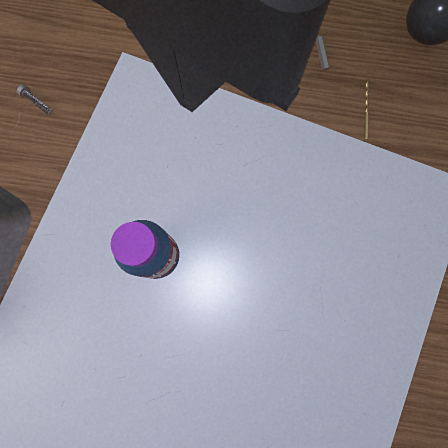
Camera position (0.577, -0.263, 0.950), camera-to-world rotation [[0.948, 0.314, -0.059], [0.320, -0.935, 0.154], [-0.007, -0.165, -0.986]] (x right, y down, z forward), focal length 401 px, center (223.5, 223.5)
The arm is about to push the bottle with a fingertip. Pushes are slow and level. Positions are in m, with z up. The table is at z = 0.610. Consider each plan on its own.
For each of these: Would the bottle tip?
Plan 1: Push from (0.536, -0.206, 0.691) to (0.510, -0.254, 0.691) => Yes
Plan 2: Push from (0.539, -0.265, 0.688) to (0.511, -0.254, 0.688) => Yes
